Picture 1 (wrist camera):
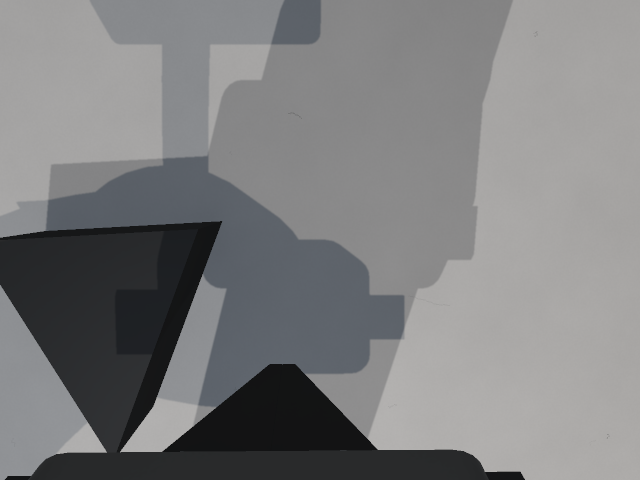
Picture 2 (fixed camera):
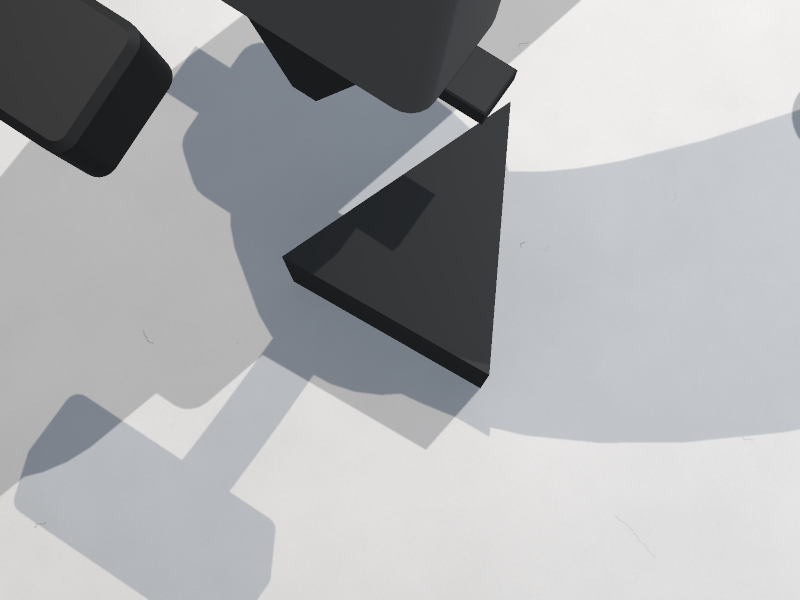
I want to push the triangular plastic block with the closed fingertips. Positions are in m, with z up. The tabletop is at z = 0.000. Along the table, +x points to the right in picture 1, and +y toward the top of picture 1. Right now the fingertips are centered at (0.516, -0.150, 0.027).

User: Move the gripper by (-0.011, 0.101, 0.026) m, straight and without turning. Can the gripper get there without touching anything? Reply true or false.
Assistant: true

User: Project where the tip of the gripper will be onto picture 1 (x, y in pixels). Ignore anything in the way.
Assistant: (231, 51)

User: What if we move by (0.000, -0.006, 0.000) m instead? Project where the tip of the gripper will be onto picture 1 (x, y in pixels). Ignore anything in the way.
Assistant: (282, 389)

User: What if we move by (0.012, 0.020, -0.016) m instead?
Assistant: (315, 306)

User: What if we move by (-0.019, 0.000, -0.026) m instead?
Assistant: (240, 345)

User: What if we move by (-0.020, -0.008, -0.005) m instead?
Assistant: (227, 388)

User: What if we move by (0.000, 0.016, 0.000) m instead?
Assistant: (282, 327)
